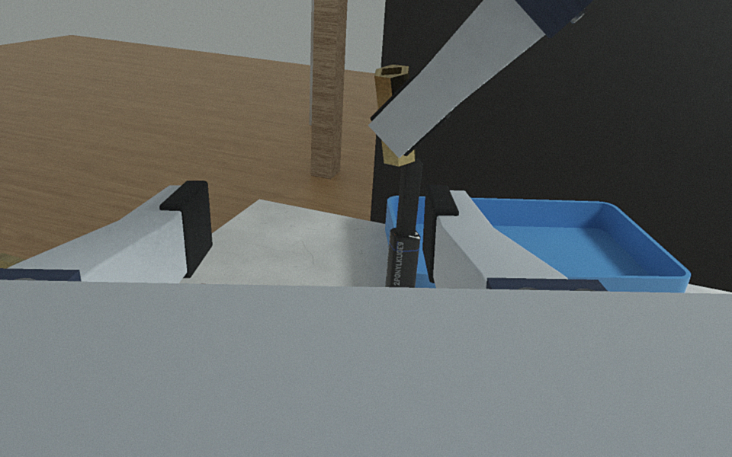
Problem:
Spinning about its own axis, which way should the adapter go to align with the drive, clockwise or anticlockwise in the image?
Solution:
It should go anticlockwise.
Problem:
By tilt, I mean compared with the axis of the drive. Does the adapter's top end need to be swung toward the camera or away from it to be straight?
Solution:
The top end needs to be swung away from the camera.
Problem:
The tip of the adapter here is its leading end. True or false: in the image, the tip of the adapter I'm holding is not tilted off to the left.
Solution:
True
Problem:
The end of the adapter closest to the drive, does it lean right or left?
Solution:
It leans right.
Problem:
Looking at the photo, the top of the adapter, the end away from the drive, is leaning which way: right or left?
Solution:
left
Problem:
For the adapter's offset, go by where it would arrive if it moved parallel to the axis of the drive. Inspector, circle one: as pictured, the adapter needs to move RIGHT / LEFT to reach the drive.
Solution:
Right
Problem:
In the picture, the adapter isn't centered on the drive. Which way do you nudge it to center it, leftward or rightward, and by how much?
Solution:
Rightward, 4.7 mm
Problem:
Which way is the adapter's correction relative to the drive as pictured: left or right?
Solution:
Right
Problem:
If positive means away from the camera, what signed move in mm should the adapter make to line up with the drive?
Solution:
+4.5 mm
